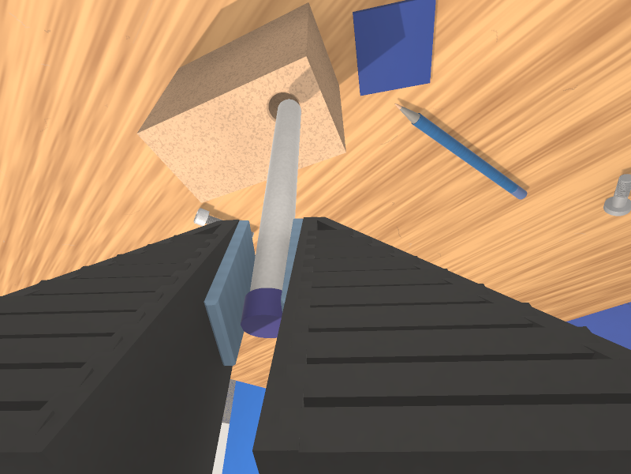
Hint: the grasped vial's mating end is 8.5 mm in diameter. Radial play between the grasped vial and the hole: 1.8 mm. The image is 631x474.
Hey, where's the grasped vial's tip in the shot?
(289, 109)
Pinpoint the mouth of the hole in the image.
(284, 108)
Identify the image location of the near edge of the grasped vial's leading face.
(290, 99)
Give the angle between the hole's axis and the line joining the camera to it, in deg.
28.3°
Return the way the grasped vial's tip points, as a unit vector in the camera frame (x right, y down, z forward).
[0.00, -0.76, 0.65]
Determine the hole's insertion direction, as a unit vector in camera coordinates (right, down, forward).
[0.00, -0.76, 0.65]
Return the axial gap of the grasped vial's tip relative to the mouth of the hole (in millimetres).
6.6 mm
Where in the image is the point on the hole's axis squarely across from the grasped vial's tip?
(283, 118)
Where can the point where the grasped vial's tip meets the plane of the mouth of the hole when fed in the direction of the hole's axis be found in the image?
(290, 100)
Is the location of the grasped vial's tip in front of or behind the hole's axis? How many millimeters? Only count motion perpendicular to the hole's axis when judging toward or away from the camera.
In front, 3.7 mm
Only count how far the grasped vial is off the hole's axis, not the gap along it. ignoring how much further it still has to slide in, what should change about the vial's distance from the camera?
make it farther
